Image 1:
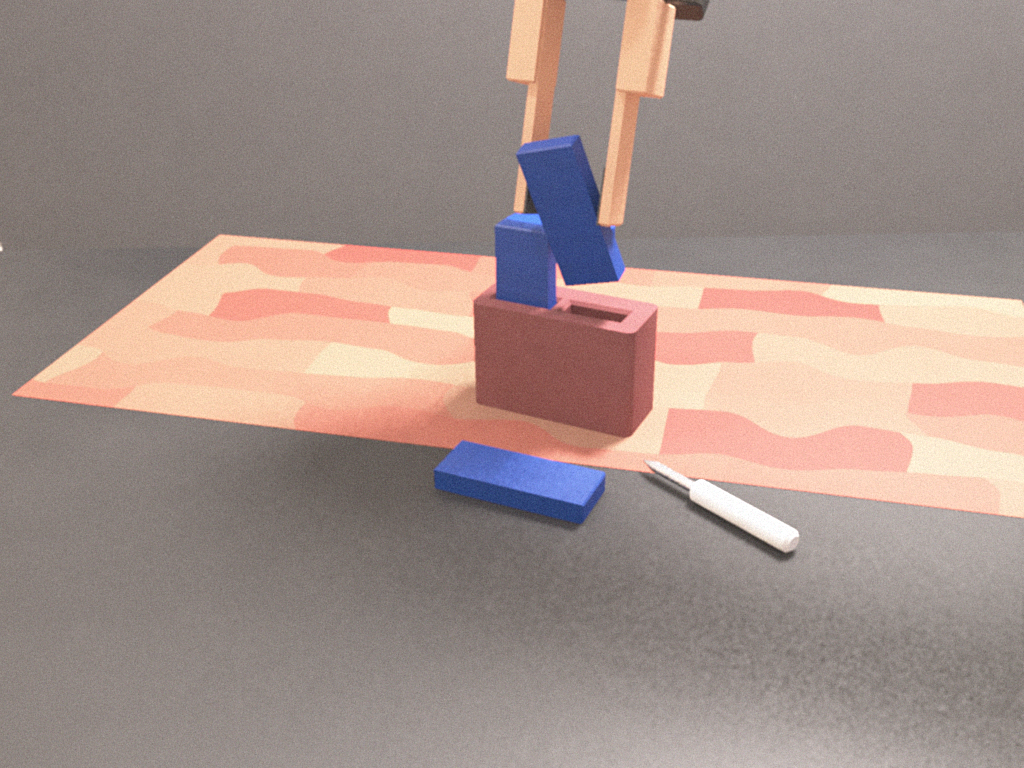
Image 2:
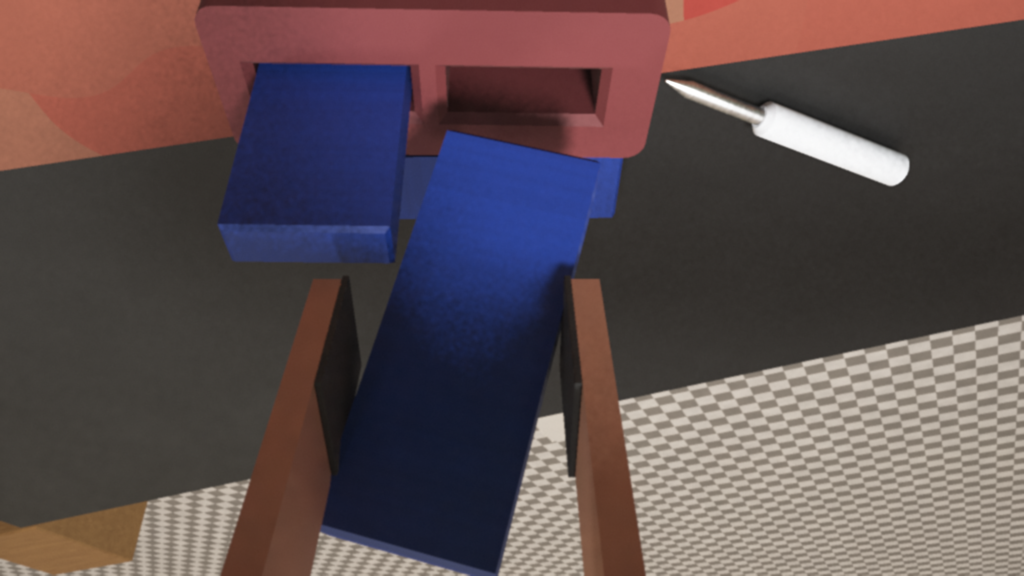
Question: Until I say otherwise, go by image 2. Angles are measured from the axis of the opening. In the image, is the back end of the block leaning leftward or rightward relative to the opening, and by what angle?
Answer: Leftward, 15°
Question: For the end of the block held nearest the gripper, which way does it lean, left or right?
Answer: left
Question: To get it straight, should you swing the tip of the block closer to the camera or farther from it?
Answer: farther
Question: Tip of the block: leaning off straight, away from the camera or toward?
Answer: Toward
